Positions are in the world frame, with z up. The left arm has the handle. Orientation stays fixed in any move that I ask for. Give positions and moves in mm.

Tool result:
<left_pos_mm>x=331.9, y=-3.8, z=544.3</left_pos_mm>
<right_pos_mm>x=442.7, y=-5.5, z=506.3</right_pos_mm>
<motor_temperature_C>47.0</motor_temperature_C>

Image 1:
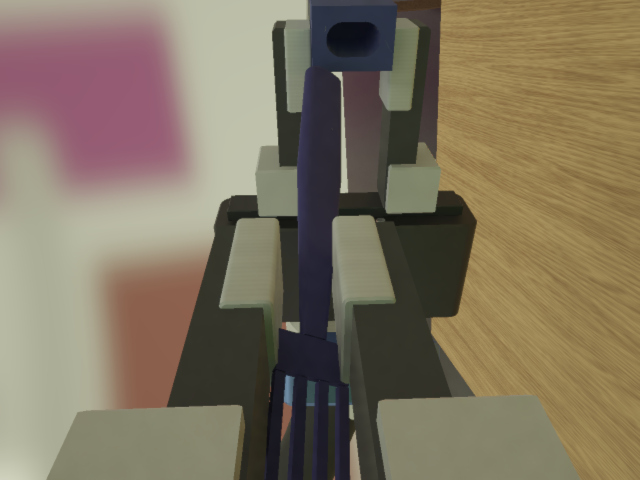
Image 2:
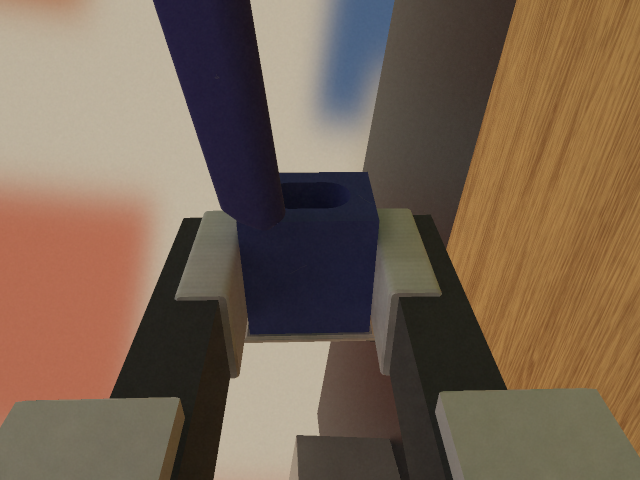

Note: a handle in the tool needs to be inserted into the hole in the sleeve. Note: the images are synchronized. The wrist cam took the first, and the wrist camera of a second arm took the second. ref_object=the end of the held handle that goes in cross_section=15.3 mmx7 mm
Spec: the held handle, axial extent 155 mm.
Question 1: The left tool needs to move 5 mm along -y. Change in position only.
x=0.0, y=-5.0, z=0.0

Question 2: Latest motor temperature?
47.0 C
